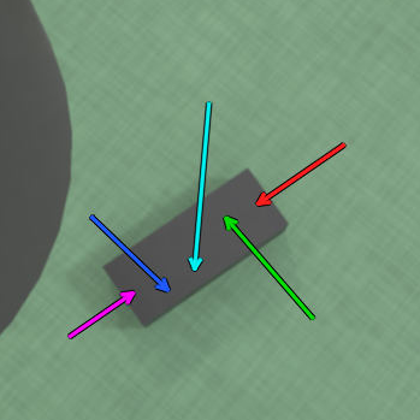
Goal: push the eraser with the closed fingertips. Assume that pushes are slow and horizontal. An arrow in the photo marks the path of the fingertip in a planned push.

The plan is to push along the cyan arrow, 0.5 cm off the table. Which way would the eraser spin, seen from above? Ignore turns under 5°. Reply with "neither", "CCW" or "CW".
CW
